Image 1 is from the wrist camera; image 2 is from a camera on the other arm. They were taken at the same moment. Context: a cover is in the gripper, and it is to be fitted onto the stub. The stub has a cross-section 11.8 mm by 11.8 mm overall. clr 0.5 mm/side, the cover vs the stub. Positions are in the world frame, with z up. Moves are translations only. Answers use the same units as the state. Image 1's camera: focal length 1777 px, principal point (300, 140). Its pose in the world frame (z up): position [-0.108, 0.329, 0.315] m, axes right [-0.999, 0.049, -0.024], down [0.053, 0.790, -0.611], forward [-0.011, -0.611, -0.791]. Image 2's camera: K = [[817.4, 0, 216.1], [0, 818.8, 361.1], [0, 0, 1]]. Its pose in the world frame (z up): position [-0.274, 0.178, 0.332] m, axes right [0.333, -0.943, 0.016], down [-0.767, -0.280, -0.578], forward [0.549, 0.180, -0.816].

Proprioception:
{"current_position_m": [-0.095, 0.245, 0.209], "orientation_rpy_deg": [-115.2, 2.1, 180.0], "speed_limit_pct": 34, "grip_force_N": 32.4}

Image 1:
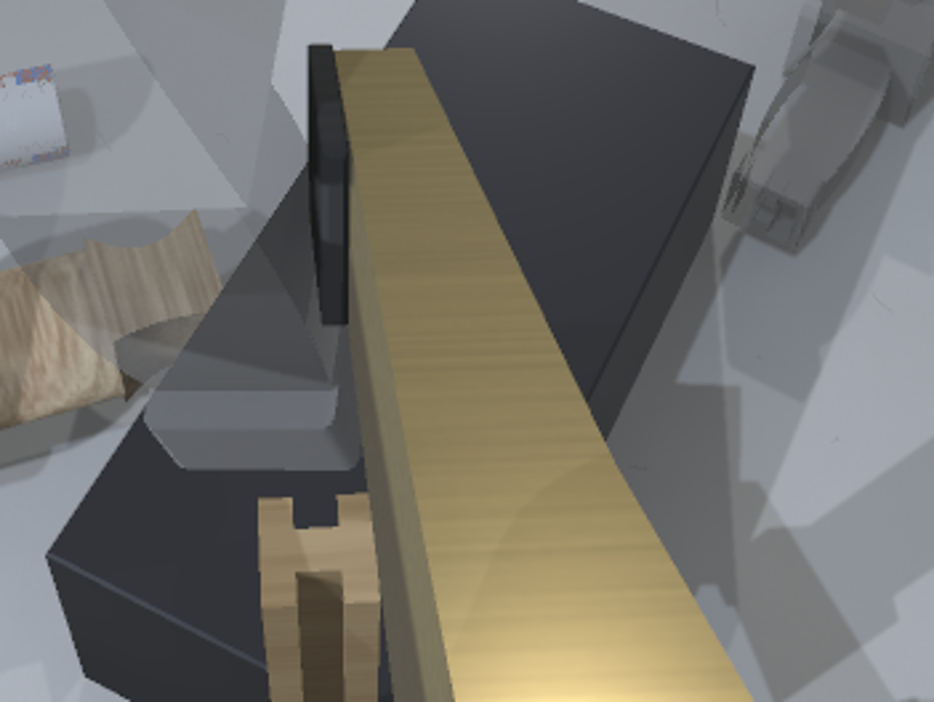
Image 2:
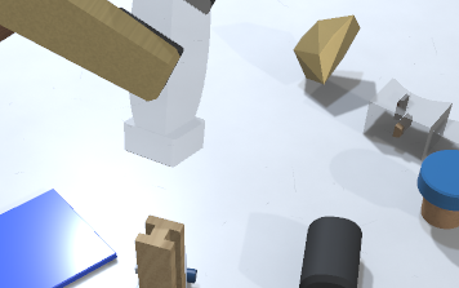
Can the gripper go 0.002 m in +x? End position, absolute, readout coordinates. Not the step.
[-0.093, 0.245, 0.209]
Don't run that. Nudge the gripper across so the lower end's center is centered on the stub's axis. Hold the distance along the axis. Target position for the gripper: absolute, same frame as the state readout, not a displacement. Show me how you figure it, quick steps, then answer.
Now at [-0.095, 0.245, 0.209]
Move by [-0.003, 0.002, 0.000]
x: -0.095 - 0.003 = -0.098
y: 0.245 + 0.002 = 0.247
z: 0.209 + 0.000 = 0.209
Answer: [-0.098, 0.247, 0.209]
